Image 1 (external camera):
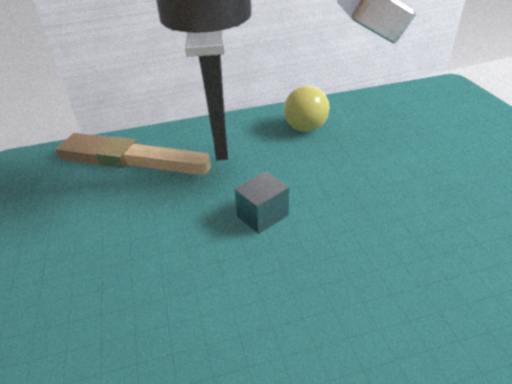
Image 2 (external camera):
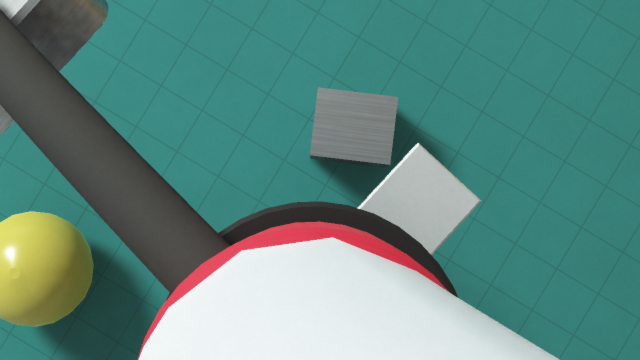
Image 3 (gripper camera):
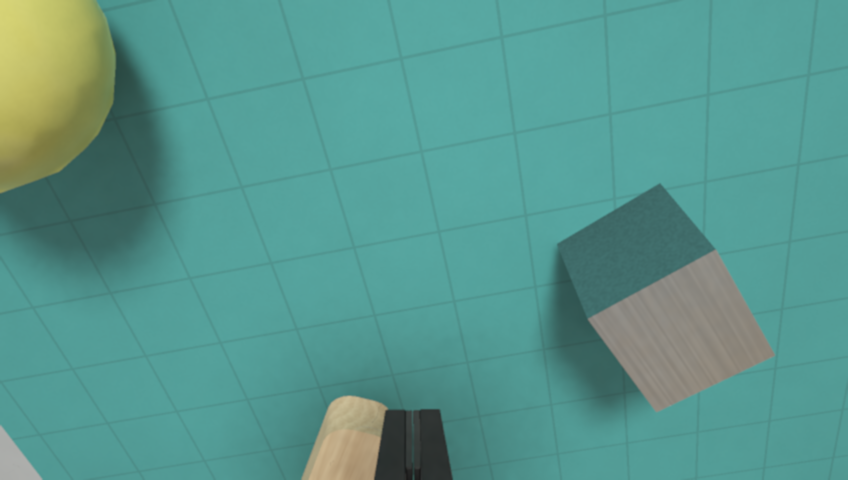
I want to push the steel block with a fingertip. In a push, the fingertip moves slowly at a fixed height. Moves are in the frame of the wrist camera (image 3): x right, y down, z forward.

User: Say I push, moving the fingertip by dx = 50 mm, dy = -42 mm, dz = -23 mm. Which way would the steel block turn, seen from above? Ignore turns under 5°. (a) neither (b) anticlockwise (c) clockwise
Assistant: c

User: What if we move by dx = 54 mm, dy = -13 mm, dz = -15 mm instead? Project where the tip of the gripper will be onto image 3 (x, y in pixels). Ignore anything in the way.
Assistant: (668, 385)
